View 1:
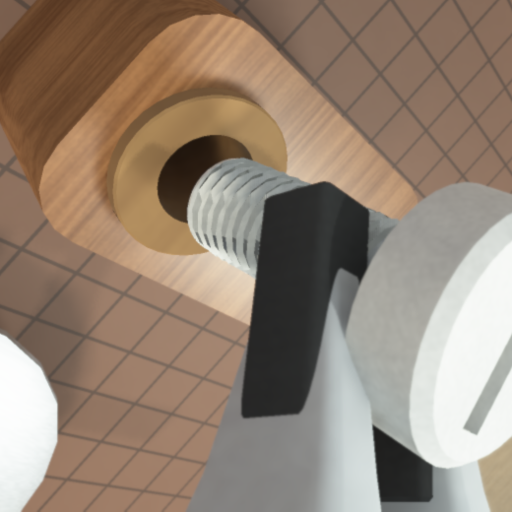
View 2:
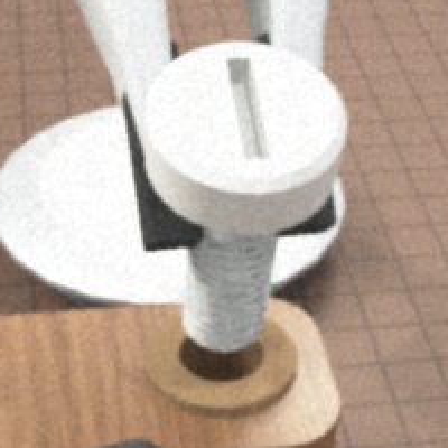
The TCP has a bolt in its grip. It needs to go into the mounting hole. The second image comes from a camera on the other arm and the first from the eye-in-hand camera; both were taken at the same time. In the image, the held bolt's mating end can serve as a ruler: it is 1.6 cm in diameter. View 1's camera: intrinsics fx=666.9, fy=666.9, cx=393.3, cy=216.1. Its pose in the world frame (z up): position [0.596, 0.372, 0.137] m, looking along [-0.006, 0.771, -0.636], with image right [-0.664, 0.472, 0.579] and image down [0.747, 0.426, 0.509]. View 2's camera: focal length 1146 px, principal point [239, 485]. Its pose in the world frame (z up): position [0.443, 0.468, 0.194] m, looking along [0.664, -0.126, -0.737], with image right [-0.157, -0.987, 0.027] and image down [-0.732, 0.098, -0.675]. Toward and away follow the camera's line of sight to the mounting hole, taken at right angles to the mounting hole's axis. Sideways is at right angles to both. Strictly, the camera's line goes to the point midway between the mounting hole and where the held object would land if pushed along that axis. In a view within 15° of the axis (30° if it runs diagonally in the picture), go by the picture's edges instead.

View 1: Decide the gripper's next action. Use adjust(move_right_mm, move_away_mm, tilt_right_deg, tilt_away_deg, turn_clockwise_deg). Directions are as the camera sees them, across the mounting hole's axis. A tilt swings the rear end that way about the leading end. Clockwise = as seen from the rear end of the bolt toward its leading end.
adjust(-0.2, 0.3, -15, 4, 0)
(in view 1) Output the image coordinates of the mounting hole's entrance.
[207, 180]
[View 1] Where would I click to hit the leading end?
[229, 205]
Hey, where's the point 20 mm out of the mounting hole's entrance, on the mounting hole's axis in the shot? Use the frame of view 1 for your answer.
[262, 245]
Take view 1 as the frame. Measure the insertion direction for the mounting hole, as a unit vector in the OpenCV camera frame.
[-0.58, -0.51, 0.64]
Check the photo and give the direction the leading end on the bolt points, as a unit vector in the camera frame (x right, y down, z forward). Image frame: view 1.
[-0.73, -0.29, 0.62]
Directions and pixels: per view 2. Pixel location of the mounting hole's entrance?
[221, 353]
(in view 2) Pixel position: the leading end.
[223, 318]
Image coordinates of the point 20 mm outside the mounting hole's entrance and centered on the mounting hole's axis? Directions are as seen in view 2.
[222, 270]
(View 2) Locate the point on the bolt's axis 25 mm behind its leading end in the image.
[233, 232]
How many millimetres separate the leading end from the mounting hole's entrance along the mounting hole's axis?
8.7 mm
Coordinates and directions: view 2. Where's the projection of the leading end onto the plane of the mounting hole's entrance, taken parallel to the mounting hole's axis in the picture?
[222, 353]
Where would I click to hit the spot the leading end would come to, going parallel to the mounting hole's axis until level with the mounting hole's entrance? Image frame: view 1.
[207, 178]
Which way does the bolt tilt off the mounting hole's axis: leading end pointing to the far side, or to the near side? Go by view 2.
Far side
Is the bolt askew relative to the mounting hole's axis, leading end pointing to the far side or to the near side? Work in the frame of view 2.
Far side
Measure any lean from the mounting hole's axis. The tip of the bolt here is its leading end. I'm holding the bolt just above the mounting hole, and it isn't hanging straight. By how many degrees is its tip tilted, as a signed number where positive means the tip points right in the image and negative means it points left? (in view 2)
-3°
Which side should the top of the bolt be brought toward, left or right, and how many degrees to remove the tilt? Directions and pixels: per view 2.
Left, 3°
